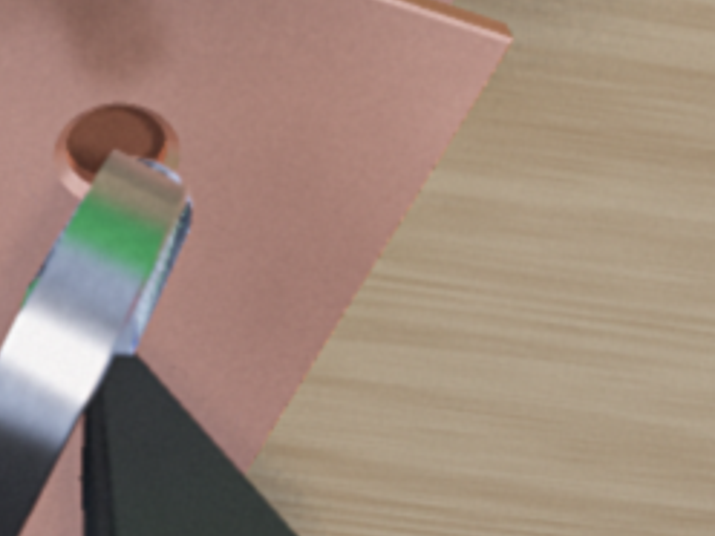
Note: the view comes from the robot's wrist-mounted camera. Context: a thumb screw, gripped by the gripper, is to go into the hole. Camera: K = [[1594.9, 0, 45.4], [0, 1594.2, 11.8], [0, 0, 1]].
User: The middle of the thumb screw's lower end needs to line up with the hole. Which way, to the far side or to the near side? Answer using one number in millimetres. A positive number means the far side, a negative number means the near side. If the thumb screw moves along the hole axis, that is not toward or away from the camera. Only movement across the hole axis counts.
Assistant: +3.5

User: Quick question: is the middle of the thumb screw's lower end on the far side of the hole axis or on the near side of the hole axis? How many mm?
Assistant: 3.5 mm to the near side

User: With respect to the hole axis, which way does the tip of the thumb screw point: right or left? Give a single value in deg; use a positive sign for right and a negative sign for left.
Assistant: +16

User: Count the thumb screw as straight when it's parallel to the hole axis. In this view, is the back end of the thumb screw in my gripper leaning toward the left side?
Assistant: Yes

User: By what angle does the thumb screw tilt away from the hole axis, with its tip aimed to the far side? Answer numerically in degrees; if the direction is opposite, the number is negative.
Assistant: +13
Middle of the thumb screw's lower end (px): (141, 204)
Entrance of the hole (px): (117, 155)
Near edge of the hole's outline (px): (112, 113)
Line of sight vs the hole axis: 36°
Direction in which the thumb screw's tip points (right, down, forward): [0.28, -0.32, 0.90]
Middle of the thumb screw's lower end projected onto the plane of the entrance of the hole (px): (132, 124)
